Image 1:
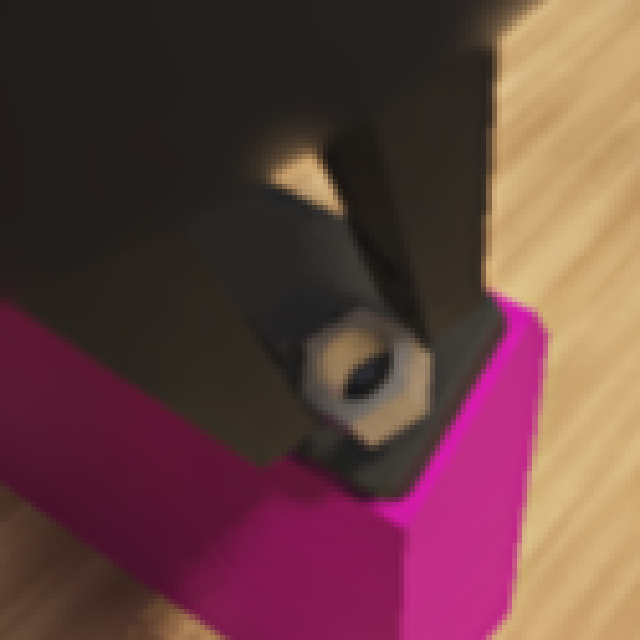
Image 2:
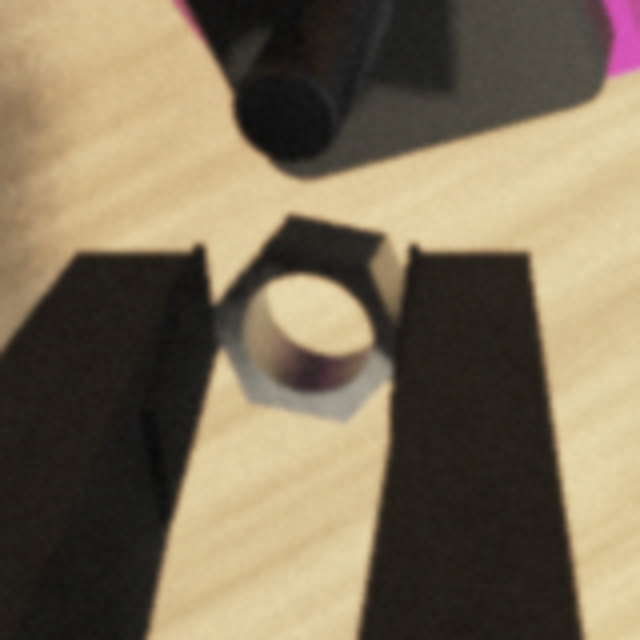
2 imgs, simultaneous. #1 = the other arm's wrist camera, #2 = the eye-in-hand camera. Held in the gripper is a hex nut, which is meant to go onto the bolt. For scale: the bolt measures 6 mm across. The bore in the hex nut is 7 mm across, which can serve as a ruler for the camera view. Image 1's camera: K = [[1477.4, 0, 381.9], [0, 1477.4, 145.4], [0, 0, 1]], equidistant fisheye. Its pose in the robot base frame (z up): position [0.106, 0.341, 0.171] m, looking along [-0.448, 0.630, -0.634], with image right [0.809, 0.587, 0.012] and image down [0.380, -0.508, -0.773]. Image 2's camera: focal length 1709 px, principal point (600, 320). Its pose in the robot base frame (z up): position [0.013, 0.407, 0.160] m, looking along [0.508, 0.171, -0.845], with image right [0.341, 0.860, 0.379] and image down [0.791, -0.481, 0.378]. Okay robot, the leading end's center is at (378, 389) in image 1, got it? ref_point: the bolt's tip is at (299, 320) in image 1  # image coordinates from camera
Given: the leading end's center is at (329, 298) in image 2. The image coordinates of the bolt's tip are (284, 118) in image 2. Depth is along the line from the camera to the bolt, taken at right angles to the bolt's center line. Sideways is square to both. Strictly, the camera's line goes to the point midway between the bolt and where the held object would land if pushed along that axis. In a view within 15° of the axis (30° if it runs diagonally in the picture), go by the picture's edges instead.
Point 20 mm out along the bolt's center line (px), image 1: (215, 242)
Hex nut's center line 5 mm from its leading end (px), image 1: (356, 365)
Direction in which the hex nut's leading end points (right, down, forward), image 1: [0.37, 0.53, 0.76]
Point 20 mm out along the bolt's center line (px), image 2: (167, 335)
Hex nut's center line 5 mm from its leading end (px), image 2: (307, 335)
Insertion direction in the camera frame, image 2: [0.10, -0.57, 0.82]
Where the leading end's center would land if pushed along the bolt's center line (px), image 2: (333, 288)
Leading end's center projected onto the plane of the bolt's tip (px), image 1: (381, 392)

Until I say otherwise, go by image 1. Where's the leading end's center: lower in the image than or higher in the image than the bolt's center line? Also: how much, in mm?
Lower, 7.5 mm

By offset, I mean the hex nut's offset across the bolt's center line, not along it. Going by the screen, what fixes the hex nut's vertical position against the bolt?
Bring it higher

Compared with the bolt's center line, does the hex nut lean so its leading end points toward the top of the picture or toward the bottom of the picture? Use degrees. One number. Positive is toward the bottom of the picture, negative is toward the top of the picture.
9

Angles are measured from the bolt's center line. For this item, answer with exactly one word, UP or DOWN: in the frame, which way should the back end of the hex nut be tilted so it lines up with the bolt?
DOWN

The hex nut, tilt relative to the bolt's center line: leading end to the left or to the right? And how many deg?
Right, 5°

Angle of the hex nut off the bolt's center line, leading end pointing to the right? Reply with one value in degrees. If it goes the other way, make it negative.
5
